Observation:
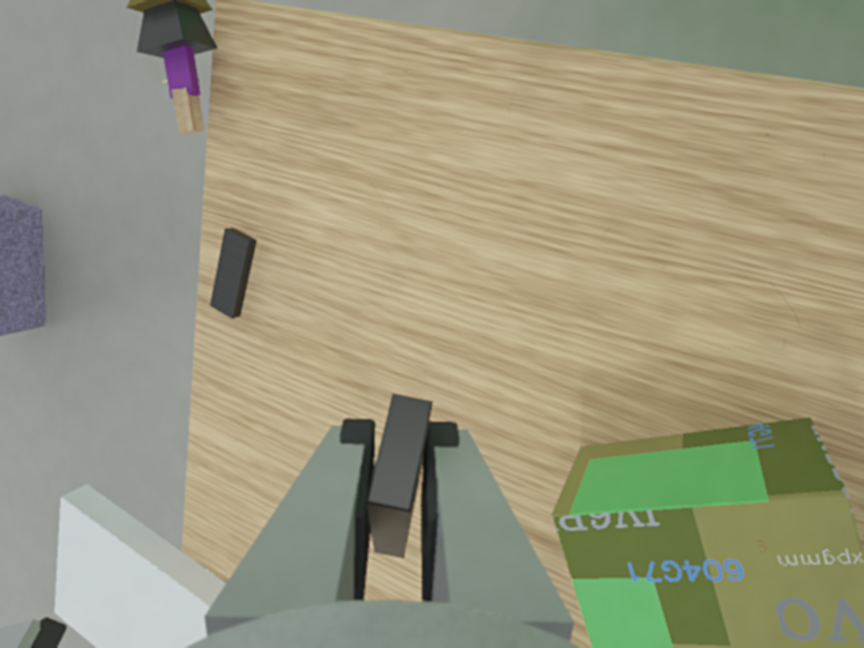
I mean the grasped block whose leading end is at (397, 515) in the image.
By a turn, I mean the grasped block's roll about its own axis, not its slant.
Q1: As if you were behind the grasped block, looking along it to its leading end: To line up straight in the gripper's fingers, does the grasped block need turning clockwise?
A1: No
